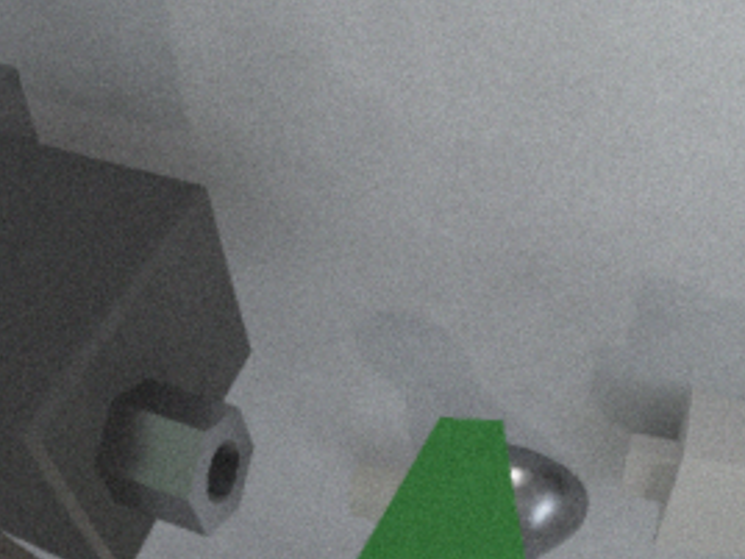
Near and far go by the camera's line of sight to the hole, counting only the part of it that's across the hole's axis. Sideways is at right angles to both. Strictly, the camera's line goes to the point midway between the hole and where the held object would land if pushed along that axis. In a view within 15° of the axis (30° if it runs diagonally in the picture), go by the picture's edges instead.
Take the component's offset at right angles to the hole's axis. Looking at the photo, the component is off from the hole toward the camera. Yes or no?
Yes
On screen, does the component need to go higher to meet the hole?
No
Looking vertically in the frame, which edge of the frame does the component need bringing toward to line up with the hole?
The bottom edge
